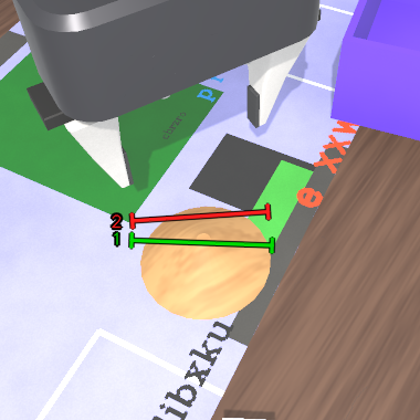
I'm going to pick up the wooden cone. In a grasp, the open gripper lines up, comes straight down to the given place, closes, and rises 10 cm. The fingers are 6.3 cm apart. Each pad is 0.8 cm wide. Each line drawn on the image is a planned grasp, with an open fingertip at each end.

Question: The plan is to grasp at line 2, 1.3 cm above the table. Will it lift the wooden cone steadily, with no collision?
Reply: No
